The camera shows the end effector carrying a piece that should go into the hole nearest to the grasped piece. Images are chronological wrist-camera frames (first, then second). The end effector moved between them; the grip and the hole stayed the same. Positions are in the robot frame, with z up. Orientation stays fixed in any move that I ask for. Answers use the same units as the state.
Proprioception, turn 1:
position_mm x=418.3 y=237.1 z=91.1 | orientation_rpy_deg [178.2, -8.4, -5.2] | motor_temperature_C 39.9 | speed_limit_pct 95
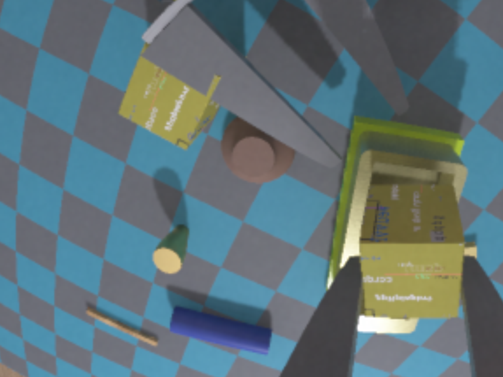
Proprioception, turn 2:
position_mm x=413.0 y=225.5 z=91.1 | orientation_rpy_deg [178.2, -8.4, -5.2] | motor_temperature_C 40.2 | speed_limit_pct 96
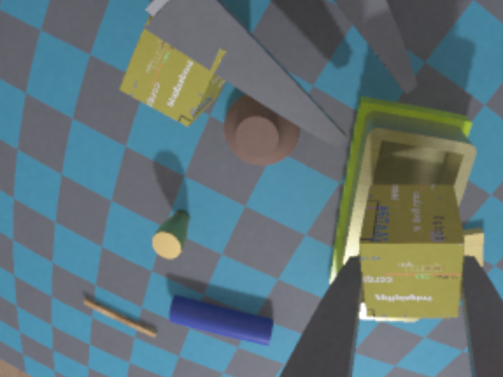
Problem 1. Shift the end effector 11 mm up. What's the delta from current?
x=0.0 y=0.0 z=11.0
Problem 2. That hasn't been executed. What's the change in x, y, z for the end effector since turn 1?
x=-5.3 y=-11.6 z=0.0
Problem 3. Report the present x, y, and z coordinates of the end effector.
x=413.0 y=225.5 z=91.1
